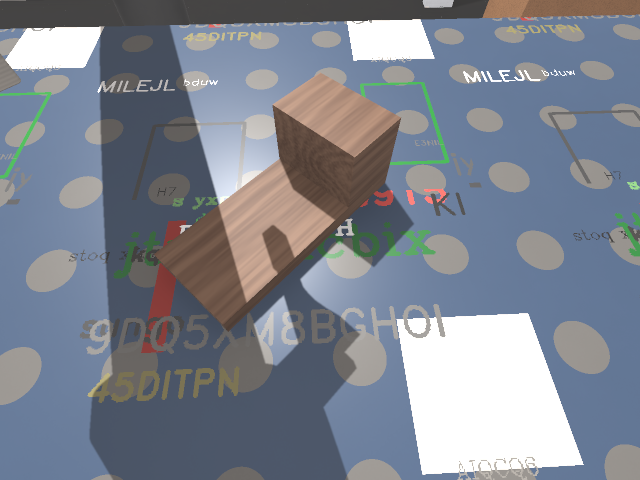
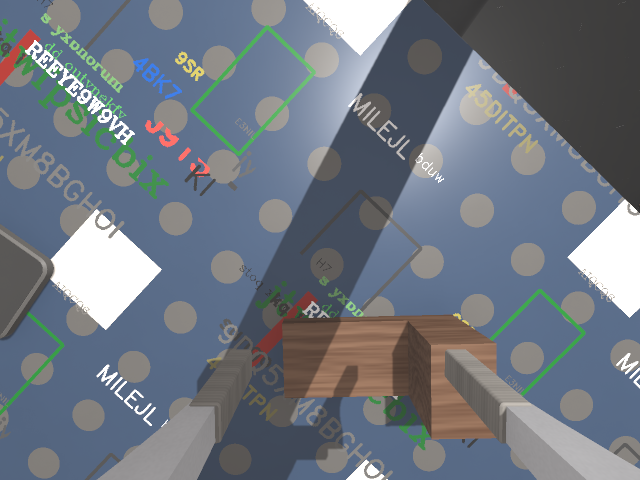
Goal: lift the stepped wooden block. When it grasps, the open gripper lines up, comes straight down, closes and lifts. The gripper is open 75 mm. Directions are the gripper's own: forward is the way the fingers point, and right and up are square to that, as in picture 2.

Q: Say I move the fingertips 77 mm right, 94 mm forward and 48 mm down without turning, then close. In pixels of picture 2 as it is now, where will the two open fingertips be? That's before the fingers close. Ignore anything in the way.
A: (388, 362) and (487, 361)

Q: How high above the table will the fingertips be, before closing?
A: 15 mm

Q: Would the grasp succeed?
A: Yes

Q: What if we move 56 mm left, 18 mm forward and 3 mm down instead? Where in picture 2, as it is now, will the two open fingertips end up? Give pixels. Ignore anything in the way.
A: (141, 349) and (303, 349)

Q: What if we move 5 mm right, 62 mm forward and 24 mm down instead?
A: (286, 350) and (405, 350)
